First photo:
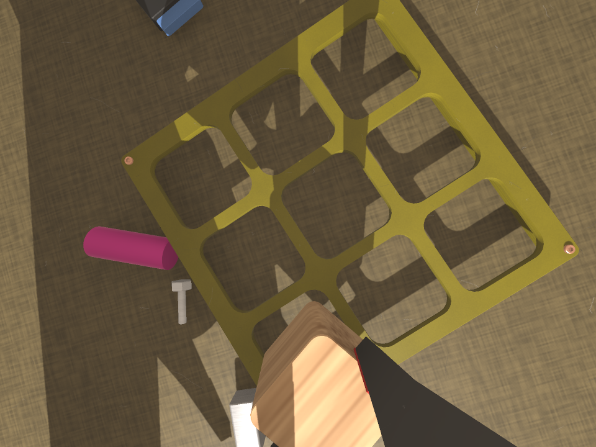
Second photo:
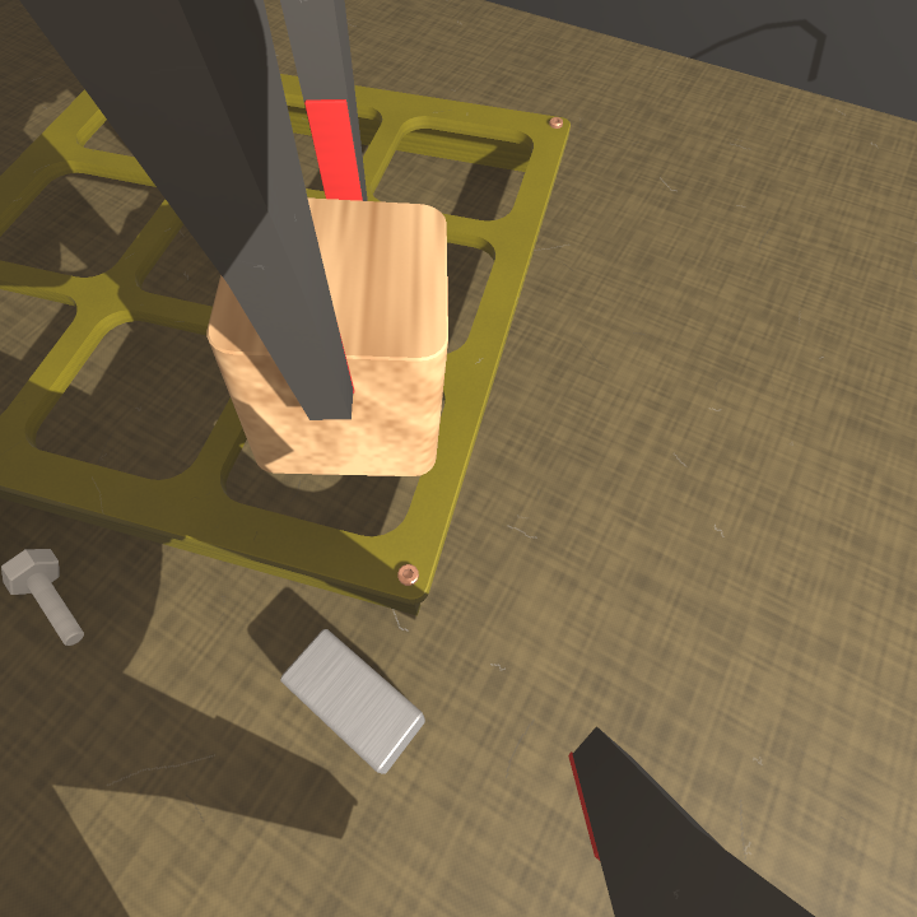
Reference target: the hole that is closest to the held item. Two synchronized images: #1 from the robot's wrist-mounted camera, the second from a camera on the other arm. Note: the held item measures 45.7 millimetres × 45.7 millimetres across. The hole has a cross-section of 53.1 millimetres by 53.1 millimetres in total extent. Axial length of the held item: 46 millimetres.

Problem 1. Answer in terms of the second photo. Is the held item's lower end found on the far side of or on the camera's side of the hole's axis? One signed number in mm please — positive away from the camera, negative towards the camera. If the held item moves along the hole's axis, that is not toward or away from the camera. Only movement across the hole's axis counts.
2.2

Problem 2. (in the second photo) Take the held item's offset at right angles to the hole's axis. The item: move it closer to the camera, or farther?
Closer

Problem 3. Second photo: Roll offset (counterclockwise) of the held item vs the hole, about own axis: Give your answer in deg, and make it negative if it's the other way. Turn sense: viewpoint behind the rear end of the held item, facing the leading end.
17
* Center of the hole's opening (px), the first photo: (305, 345)
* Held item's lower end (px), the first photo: (317, 354)
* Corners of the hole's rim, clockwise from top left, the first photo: (245, 330), (318, 283), (368, 360), (292, 407)
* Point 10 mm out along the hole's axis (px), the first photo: (305, 352)
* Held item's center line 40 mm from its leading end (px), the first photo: (325, 401)
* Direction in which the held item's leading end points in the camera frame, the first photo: [-0.01, 0.00, 1.00]
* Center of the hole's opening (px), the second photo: (336, 435)
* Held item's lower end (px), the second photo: (351, 401)
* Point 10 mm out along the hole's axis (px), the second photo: (329, 415)
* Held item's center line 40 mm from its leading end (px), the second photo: (338, 290)
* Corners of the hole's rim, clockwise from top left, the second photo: (286, 343), (453, 381), (396, 544), (207, 494)
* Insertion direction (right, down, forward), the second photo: [0.01, 0.49, 0.87]
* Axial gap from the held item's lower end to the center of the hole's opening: 10.5 mm
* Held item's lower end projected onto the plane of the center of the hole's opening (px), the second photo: (356, 422)
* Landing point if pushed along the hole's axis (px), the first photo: (317, 346)

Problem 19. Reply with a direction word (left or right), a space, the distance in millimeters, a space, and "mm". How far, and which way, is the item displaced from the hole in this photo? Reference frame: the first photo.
right 6.8 mm

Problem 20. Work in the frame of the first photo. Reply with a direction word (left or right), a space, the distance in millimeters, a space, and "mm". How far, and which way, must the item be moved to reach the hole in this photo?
left 6.8 mm
